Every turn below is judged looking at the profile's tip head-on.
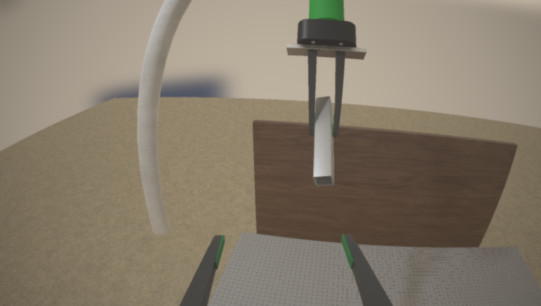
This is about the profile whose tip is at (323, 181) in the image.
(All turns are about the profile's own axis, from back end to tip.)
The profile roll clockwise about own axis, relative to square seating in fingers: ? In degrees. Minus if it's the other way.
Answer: -13.6
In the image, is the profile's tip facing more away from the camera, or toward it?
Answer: Toward
